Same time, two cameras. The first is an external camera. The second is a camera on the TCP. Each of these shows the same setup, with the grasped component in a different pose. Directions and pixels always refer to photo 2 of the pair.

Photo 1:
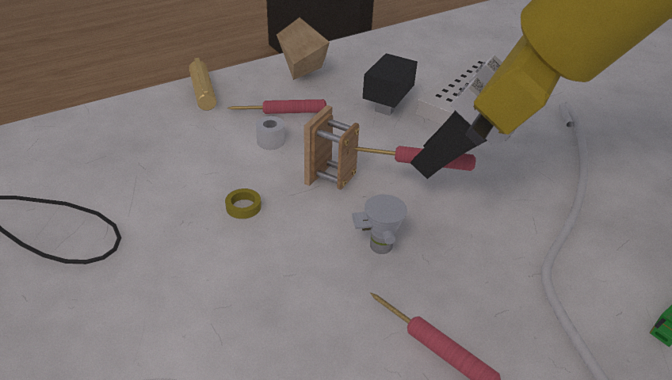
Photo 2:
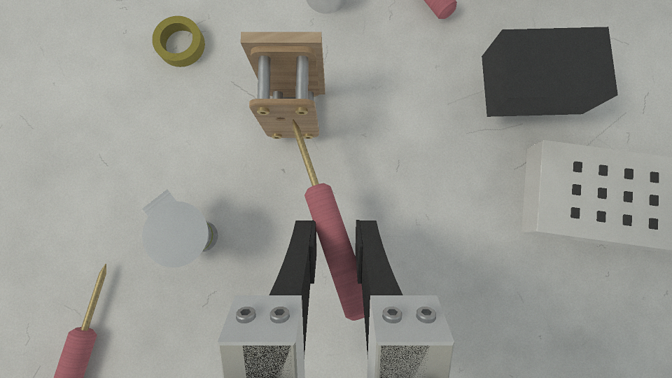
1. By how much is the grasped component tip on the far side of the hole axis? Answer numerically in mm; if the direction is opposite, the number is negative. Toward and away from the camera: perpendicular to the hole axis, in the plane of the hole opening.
-1.2
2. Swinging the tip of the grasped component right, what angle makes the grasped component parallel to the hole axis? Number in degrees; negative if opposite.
+19
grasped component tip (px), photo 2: (293, 119)
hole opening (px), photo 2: (280, 119)
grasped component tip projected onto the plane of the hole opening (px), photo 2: (293, 118)

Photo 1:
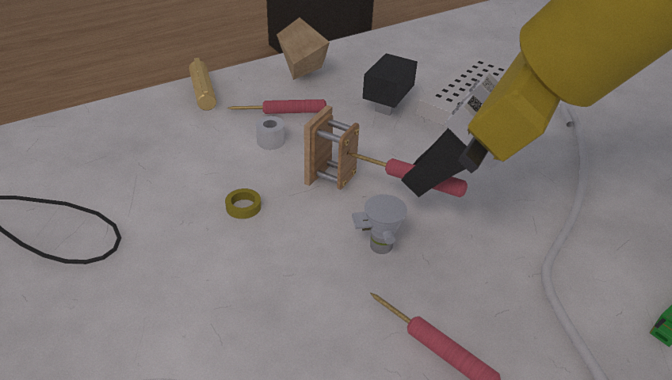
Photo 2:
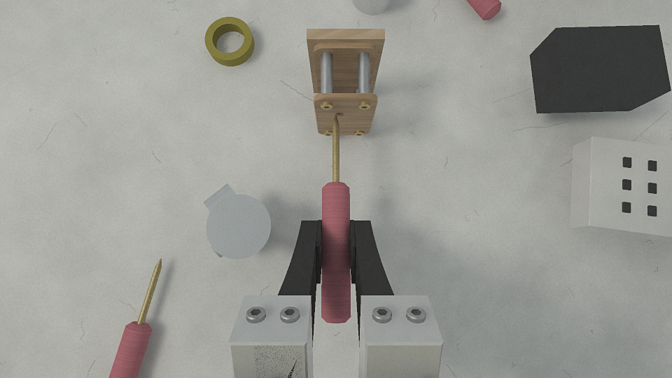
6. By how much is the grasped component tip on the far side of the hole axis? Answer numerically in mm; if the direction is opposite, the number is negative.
-0.7
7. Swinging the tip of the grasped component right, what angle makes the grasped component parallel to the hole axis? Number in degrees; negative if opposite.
0
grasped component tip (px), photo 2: (335, 115)
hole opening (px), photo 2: (339, 114)
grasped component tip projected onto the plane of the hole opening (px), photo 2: (335, 114)
